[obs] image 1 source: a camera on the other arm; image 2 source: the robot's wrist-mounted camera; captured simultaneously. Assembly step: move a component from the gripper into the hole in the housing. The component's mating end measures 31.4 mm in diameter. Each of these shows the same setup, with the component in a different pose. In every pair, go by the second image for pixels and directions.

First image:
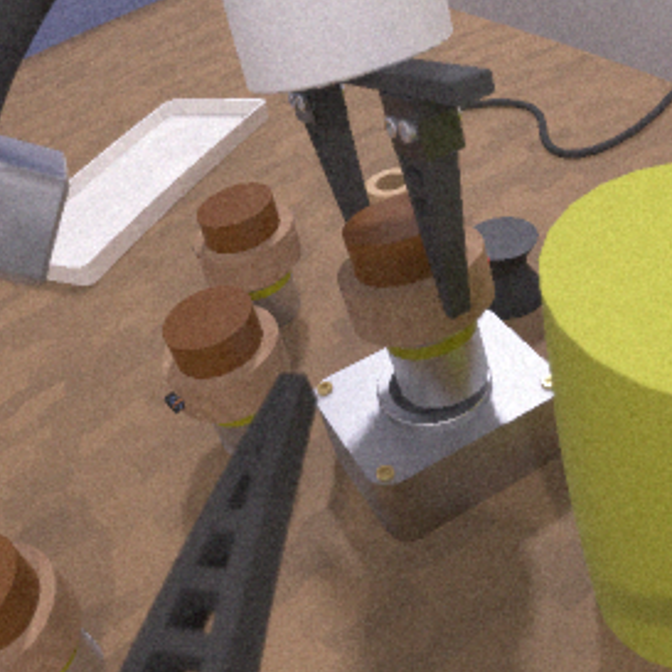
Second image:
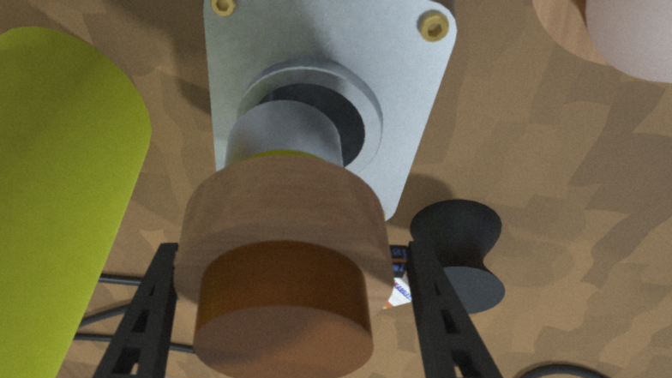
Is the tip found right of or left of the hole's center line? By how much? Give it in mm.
5.5 mm left
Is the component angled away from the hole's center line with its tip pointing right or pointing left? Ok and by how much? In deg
10° left
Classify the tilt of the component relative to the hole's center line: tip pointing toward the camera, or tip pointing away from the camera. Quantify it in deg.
2° away

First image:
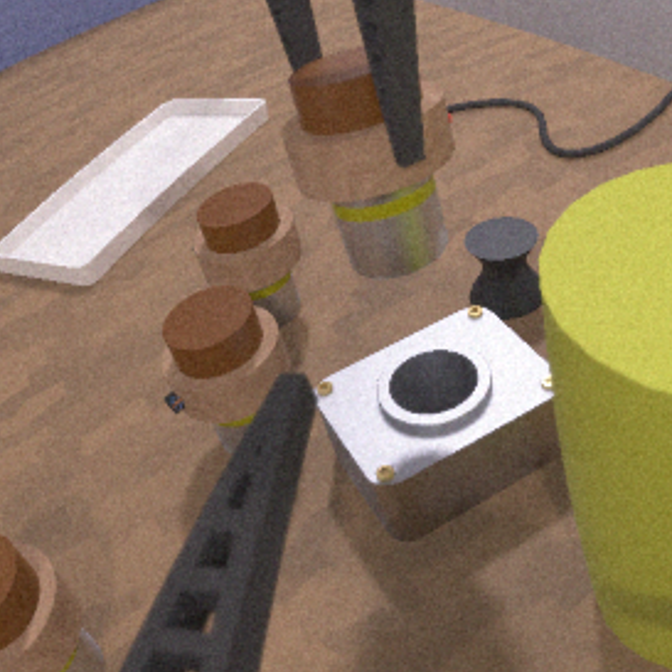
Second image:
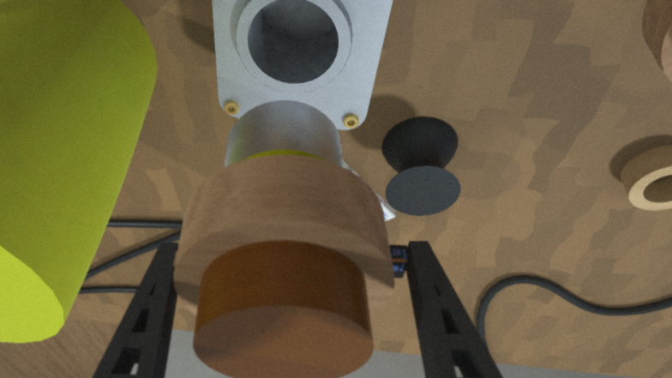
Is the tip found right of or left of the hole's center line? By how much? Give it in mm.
3.8 mm right
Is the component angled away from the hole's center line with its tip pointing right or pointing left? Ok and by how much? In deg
7° left
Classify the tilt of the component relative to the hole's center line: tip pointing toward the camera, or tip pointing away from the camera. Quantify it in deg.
1° away

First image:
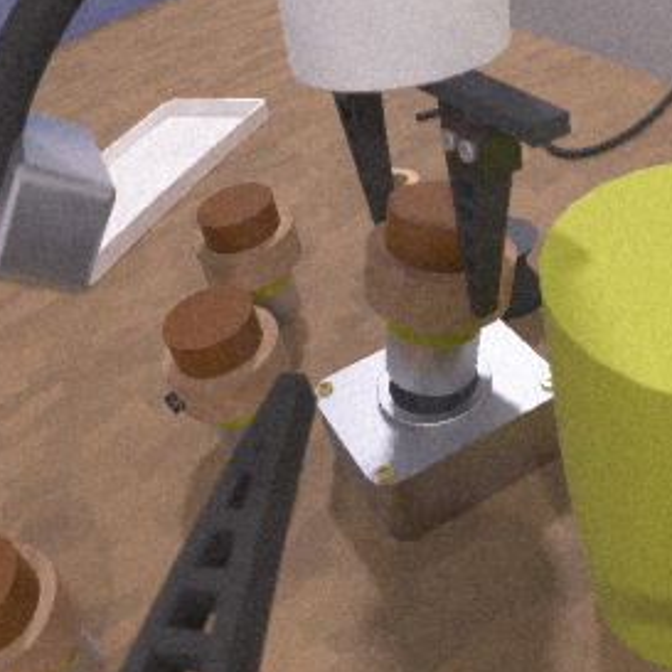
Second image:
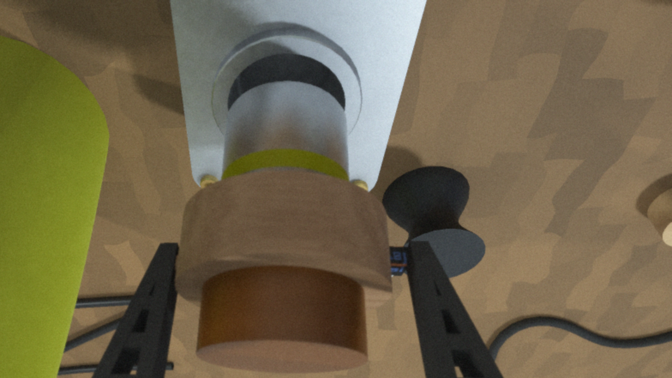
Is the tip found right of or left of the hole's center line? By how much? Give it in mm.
0.0 mm
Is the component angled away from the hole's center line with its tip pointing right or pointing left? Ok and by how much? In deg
1° right
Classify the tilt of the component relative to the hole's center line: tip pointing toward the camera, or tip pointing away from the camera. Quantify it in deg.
15° toward
